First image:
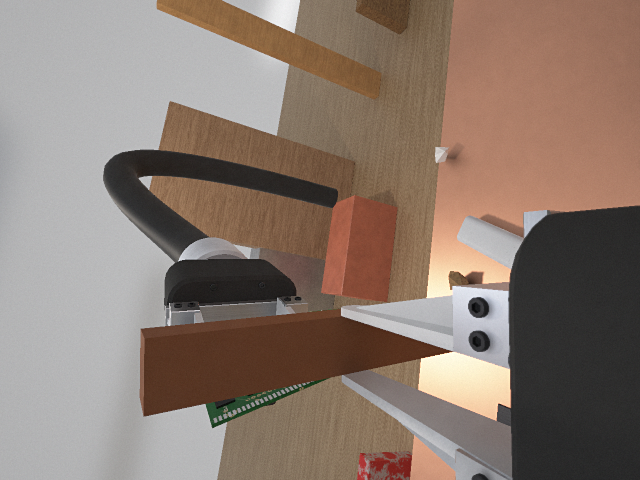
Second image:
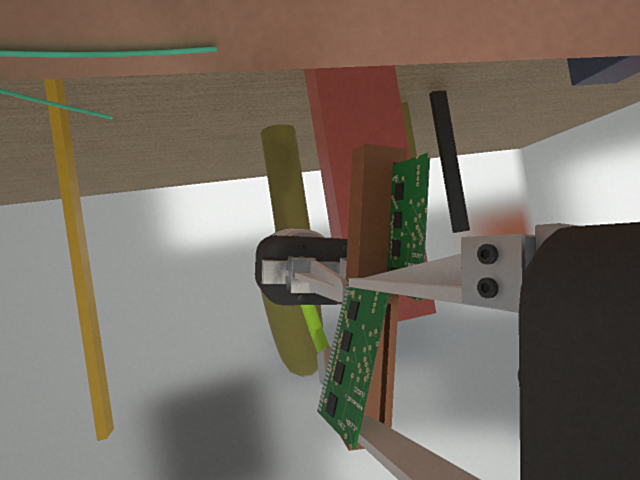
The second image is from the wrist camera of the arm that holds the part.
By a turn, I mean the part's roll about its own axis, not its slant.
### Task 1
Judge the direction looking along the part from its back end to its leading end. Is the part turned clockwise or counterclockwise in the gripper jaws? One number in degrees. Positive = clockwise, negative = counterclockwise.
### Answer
14
